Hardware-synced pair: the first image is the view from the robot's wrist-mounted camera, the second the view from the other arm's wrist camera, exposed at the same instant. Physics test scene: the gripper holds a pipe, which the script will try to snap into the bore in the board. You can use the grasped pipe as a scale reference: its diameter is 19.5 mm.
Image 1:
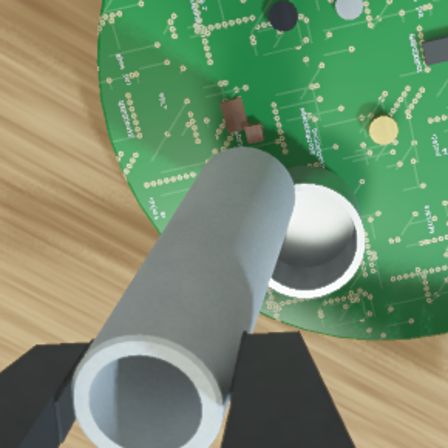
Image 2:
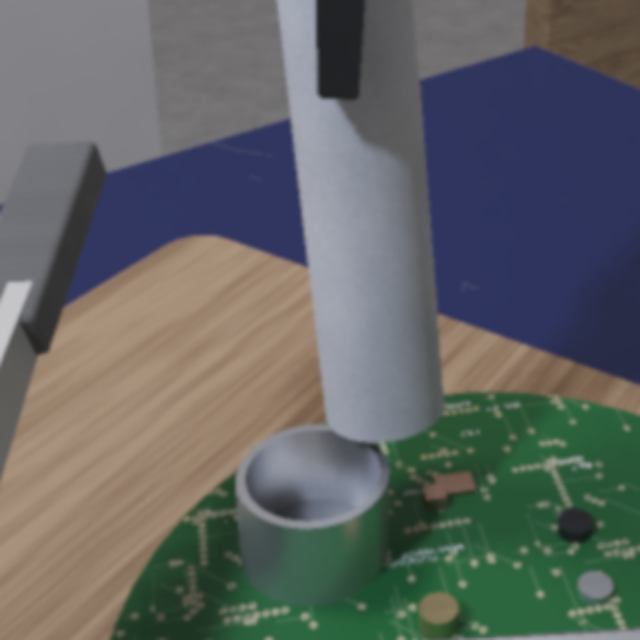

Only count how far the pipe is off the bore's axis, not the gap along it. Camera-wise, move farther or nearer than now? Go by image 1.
Farther
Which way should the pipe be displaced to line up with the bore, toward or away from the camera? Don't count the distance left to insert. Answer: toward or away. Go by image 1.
away
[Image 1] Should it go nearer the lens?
No
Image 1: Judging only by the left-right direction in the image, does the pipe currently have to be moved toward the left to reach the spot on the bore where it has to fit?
No
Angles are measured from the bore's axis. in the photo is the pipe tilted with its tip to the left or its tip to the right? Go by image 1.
right
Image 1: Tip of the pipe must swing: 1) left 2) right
1
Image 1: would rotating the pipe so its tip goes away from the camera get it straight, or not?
yes
